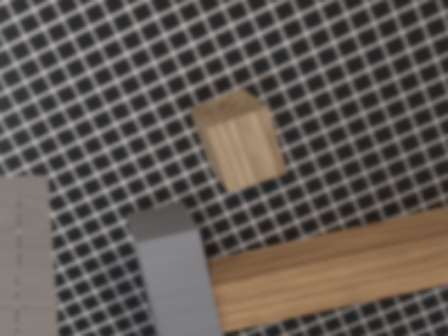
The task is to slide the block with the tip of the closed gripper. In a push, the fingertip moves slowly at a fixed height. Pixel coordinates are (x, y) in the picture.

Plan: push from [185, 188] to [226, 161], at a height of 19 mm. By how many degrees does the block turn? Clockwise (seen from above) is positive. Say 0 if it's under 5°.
-16
